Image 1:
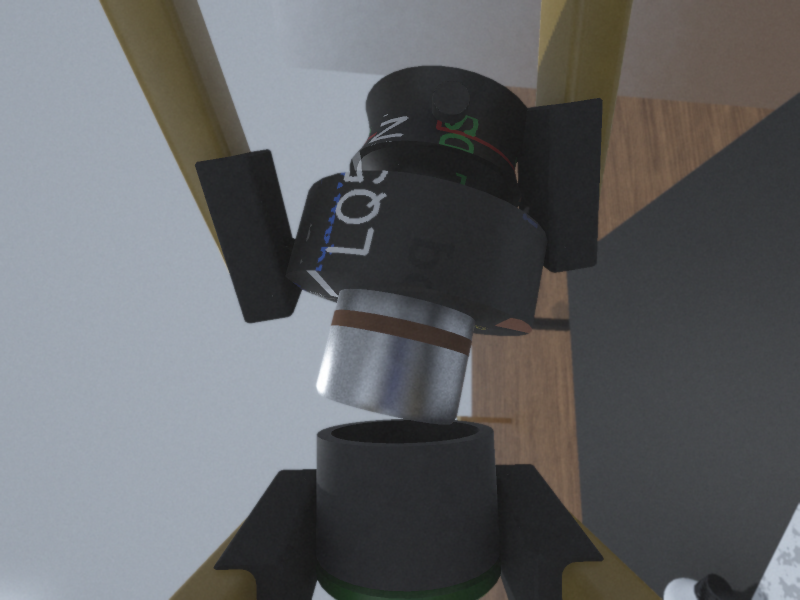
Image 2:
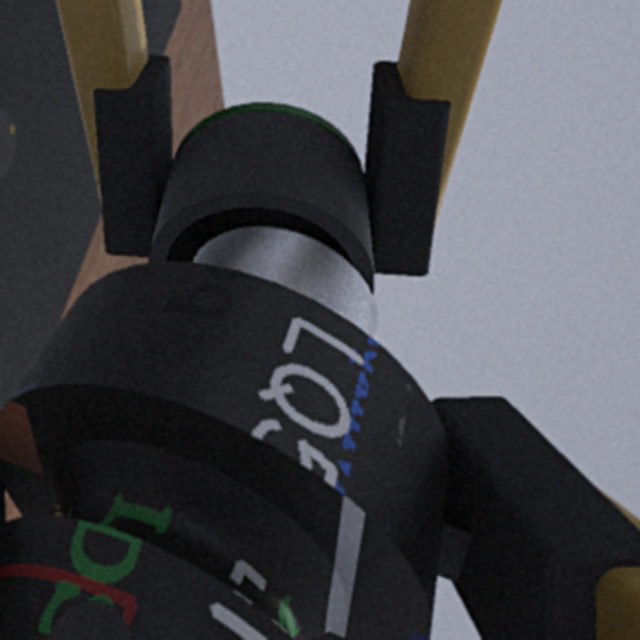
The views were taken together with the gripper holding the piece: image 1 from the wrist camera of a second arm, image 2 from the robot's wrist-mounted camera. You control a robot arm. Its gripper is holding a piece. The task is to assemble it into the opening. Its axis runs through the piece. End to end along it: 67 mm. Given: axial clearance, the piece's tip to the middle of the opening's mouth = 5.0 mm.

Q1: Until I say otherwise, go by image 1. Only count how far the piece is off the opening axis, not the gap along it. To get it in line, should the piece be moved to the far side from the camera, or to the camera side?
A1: To the far side from the camera, 1.6 mm.
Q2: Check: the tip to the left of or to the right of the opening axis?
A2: Left
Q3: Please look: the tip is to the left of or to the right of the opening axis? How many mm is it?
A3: Left, 4.2 mm
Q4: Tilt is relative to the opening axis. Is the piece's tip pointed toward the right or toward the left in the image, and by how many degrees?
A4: Toward the left, 14°
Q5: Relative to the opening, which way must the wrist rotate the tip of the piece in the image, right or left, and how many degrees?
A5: Right, 14 degrees
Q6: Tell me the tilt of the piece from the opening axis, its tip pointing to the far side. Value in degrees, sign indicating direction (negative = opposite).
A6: 0
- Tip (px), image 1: [384, 407]
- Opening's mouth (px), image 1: [405, 429]
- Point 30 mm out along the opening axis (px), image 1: [401, 292]
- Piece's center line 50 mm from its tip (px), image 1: [432, 191]
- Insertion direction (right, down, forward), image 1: [0.02, 0.99, -0.15]
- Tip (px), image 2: [282, 298]
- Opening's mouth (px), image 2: [258, 280]
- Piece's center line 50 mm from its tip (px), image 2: [155, 631]
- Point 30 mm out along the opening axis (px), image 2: [245, 444]
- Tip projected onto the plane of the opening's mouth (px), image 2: [283, 275]
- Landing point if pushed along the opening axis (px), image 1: [385, 431]
